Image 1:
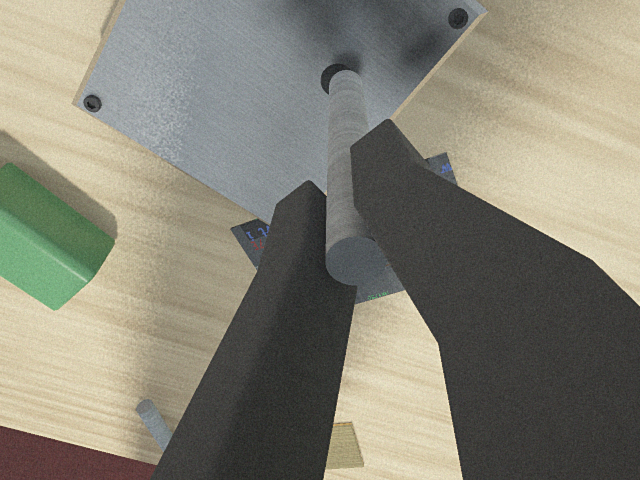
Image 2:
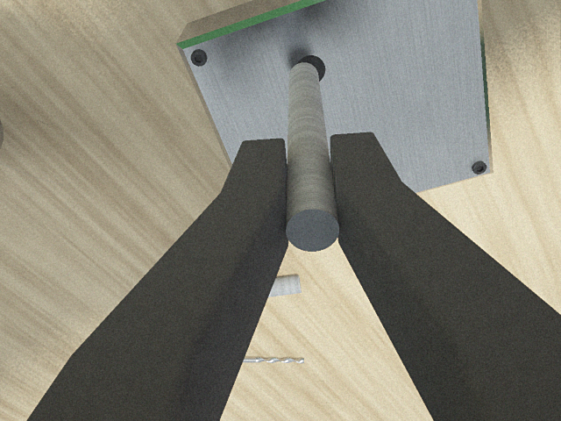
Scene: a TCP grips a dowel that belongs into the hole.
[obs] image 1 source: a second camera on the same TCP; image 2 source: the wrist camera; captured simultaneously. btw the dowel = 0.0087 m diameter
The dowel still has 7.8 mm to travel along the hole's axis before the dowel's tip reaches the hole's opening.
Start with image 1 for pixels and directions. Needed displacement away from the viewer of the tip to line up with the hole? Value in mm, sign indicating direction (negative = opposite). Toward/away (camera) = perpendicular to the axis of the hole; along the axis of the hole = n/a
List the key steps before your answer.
Image 1: tip at (345, 87), hole at (337, 80)
Image 2: tip at (303, 77), hole at (310, 70)
Let g be the gap along the axis, d the offset away from image 1's camera, and s the offset to the right in image 1
s ≈ 2.3 mm
In image 1 it looks 1.3 mm out along the axis: 0.33 g + 0.94 d - 0.02 s = 1.3
In image 2 it looks 1.4 mm out along the axis: 0.32 g - 0.55 d - 0.77 s = 1.4
Solving: g = 7.7 mm, d = -1.3 mm
=> 1.3
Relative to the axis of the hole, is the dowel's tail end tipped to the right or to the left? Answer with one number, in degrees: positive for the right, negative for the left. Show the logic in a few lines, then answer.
Tip at (345, 87)
50 mm back along its center line: (351, 179)
If it were straight, that would be at (340, 185)
The difference has a component of 10.2 px to the right
At about 5.53 px/mm, that's 10.2 / 5.53 = 1.8 mm
Its tail end leans asin(1.8 / 50) = 2° that way, so its tip points to the left
=> 2
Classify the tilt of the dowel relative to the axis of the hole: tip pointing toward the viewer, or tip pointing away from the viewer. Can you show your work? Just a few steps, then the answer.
If it were straight, the dowel would be seen about 20° from end-on
It's seen about 19° from end-on
Its tail end leans 20 - 19 = 1° toward the viewer, so its tip points away from the viewer
=> away
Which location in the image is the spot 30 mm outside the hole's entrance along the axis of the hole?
(333, 127)
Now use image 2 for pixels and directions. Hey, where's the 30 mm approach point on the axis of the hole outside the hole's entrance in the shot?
(319, 108)
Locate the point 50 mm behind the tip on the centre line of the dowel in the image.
(308, 158)
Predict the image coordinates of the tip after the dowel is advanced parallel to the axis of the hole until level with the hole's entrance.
(301, 68)
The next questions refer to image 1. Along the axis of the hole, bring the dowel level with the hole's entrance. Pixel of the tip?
(346, 76)
